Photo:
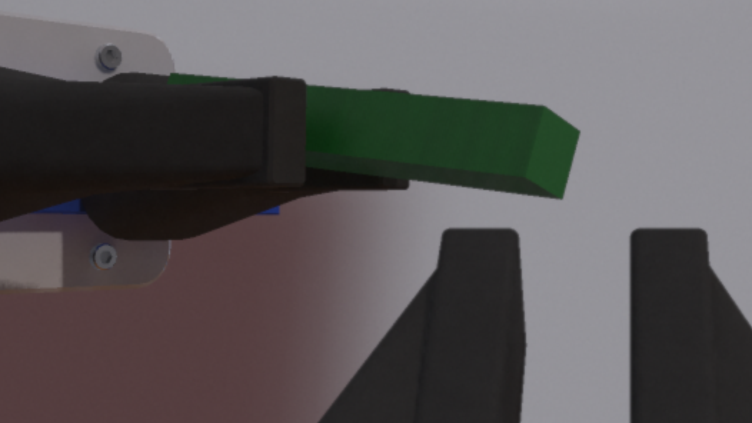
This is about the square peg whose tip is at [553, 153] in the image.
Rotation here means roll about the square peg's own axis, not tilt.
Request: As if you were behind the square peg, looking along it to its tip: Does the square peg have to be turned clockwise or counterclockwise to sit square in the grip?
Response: clockwise

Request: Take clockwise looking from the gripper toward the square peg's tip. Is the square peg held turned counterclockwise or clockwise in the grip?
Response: counterclockwise
